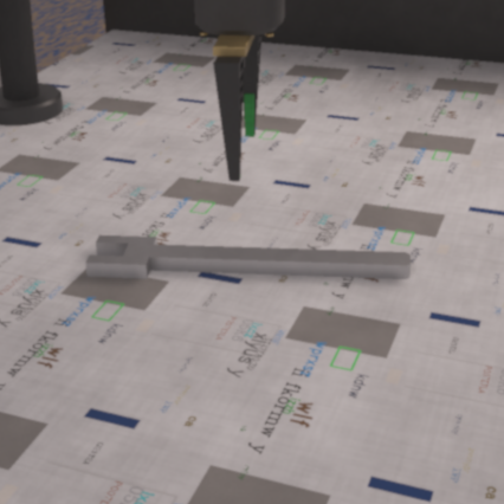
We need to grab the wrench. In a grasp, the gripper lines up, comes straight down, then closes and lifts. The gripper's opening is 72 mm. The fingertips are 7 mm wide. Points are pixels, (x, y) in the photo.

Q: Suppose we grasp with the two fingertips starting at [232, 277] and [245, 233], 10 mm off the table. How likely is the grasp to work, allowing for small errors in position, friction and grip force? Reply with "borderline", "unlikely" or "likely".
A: borderline
